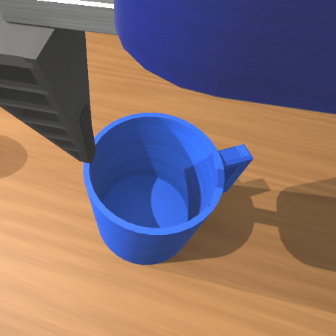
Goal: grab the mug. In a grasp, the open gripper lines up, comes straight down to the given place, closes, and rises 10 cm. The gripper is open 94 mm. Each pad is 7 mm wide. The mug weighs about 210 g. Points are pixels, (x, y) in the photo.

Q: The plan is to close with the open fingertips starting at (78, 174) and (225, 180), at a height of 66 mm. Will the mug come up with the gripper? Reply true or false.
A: true
